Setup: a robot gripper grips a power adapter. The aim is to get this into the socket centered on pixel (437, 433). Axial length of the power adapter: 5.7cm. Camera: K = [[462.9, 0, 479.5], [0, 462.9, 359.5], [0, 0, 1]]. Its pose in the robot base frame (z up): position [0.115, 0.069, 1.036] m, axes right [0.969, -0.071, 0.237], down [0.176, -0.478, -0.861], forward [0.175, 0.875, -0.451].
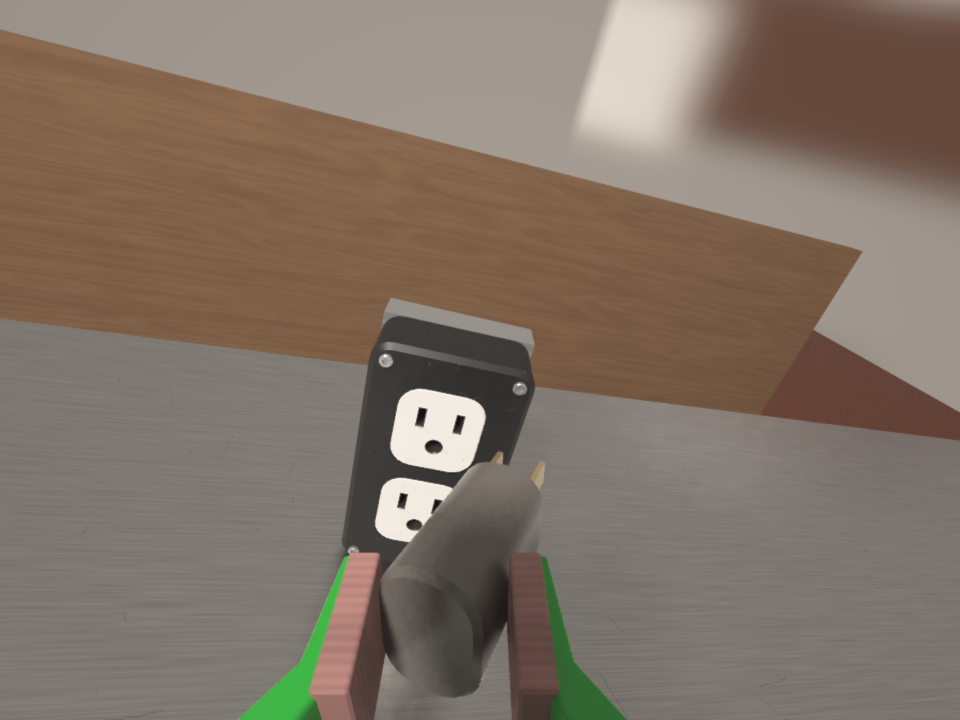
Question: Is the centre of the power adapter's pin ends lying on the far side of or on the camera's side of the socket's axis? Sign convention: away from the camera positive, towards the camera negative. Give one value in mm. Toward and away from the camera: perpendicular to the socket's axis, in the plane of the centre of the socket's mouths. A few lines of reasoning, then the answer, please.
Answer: Tip at (520,480), socket at (437,433)
Gap along the axis ≈ 21.1 mm
Pushed straight in, it lands at (515,437)
Its miss has a component of 2.7 px away from the camera
Scale that way ≈ 2.41 px/mm
Offset = 2.7 / 2.41 = 1.1 mm
Answer: 1.1

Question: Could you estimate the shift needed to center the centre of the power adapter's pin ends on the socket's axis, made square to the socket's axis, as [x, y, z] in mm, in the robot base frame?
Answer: [-25.8, 1.9, -4.8]

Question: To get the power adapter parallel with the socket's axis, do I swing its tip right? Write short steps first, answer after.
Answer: Tip at (520,480)
50 mm back along its center line: (442,610)
If it were straight, that would be at (539,653)
The difference has a component of 96.8 px left
At about 4.96 px/mm, that's 96.8 / 4.96 = 19.5 mm
Its back end leans asin(19.5 / 50) = 23° that way, so its tip points right
Answer: No

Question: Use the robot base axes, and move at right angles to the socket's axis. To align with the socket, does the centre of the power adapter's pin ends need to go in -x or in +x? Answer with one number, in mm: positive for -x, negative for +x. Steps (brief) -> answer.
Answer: Move right ≈ -26.3 mm, along [0.97, -0.07, 0.22]
Move away from the camera ≈ -1.1 mm, along [0.22, -0.02, -0.97]
x: -26.3 × 0.97 + -1.1 × 0.22 = -25.8 mm
Answer: 25.8

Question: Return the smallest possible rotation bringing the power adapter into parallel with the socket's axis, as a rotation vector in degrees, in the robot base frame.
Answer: [3, 0, 24]

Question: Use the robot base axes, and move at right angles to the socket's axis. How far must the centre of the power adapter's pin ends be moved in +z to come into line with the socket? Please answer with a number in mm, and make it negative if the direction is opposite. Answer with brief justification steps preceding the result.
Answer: Move right ≈ -26.3 mm, along [0.97, -0.07, 0.22]
Move away from the camera ≈ -1.1 mm, along [0.22, -0.02, -0.97]
z: -26.3 × 0.22 + -1.1 × -0.97 = -4.7 mm
Answer: -4.7

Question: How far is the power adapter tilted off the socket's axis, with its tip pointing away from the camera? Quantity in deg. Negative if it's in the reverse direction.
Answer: 9

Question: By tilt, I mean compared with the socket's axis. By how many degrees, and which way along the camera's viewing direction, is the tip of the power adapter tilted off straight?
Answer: 9° away from the camera

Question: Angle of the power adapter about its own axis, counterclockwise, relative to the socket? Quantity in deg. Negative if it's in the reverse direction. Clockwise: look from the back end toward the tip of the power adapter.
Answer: 14

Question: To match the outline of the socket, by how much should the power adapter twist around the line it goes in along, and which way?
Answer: Clockwise, 14°.
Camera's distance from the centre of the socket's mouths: 15.8 cm
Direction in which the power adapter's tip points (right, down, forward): [0.39, -0.30, 0.87]
